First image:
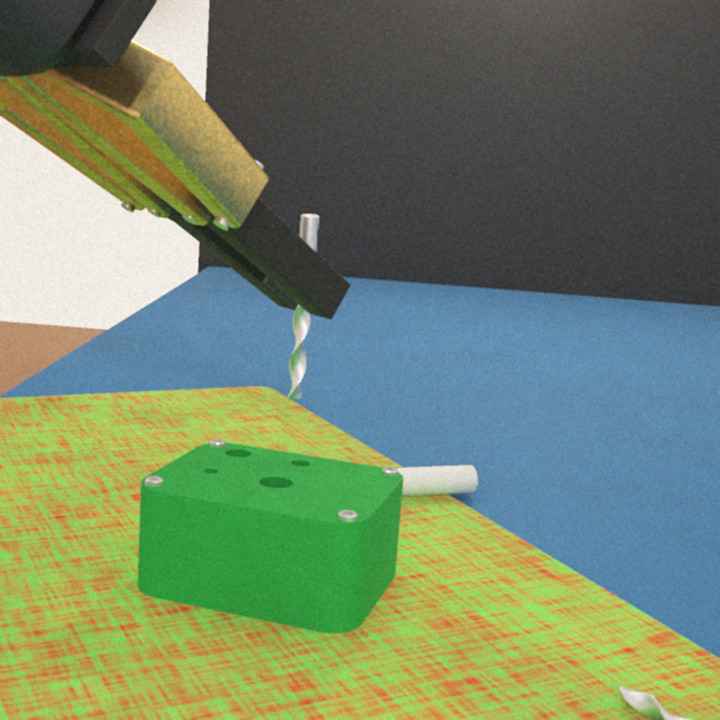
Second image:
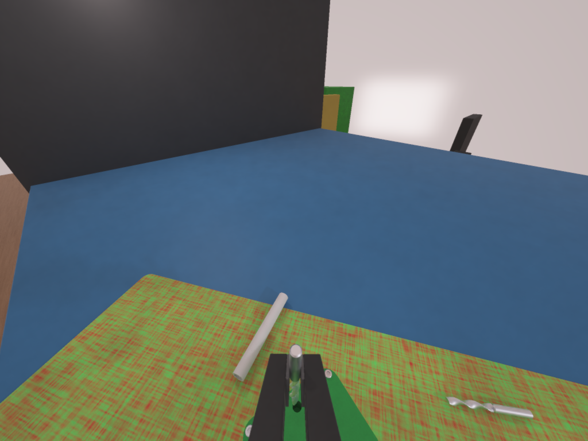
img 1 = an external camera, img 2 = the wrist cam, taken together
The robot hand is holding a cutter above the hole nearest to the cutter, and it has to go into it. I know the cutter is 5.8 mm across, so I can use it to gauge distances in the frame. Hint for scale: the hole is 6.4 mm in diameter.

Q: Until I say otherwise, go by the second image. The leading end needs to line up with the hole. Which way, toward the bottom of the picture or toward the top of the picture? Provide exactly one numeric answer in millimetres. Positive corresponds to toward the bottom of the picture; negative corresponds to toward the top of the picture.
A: -2.5

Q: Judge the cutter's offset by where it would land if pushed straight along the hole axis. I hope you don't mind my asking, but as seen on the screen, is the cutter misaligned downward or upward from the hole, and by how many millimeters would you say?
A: Downward, 2.5 mm
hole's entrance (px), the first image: (300, 463)
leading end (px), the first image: (294, 397)
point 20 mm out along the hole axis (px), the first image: (304, 405)
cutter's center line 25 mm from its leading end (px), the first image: (301, 323)
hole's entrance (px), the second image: (297, 406)
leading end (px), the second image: (294, 399)
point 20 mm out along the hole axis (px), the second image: (297, 395)
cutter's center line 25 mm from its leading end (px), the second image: (294, 382)
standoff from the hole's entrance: 22.5 mm
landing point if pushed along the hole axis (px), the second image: (293, 411)
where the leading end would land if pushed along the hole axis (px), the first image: (290, 462)

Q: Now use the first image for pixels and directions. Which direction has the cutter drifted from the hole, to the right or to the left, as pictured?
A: It has drifted to the left.

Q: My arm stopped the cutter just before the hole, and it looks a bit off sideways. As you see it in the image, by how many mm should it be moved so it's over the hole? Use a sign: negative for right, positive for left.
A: -3.3 mm
